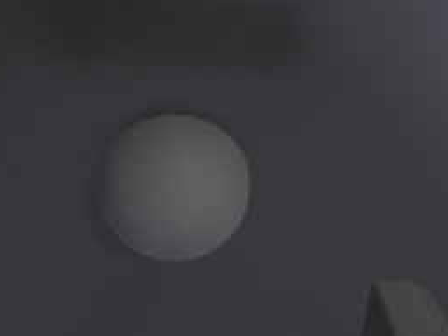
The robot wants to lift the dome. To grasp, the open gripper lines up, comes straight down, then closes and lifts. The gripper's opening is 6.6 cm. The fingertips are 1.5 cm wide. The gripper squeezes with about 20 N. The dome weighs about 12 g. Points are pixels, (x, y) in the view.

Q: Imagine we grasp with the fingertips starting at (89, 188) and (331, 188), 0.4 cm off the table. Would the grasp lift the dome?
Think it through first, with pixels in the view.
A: Way in: clear.
The fingers overlap it by 1.7 cm from their tips.
Width at the pads: 4.0 cm
Once gripped, the pads press on it about 15° from head-on.
Weight: about 12 g
Center of mass: (174, 199), 0.1 cm horizontally from the middle of where it's gripped
The pads can hold that.
Answer: Yes
